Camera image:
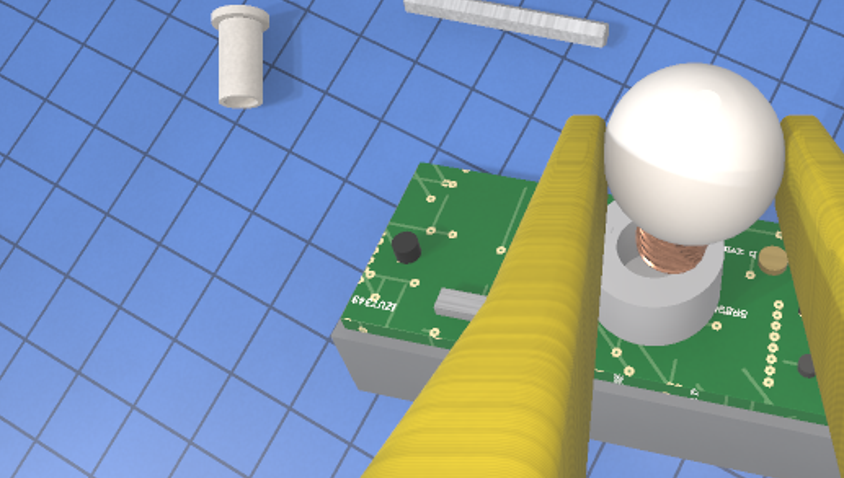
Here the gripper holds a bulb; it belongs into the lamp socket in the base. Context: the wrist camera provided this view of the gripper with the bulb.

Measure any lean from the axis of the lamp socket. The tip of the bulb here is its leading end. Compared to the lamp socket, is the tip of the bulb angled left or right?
Left.
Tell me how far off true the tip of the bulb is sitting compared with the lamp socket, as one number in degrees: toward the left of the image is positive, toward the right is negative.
6°
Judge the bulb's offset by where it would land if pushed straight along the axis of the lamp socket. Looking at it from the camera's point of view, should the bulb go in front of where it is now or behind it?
behind
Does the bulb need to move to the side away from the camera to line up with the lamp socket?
Yes
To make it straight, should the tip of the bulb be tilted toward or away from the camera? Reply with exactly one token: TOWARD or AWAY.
TOWARD
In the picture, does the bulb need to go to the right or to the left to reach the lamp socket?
It needs to go to the left.
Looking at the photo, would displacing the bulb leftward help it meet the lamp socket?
Yes
